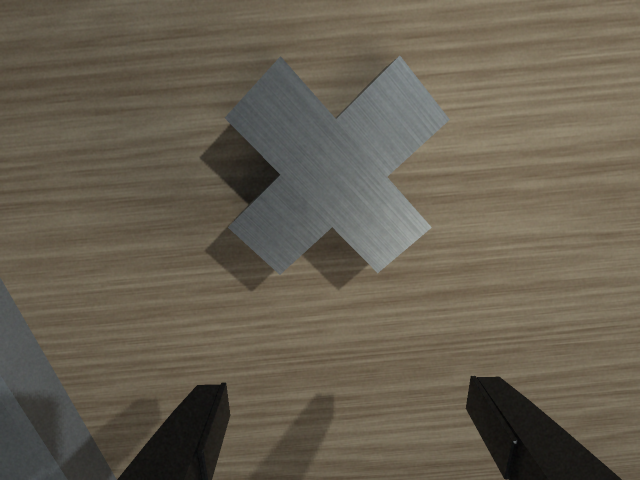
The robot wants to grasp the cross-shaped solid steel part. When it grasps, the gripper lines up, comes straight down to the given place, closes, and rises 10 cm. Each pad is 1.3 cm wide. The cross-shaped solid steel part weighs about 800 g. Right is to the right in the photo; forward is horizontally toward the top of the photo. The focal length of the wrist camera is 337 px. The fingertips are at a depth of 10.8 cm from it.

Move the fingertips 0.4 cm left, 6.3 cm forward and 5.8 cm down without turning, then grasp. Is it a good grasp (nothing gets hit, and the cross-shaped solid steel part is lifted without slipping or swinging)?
Yes
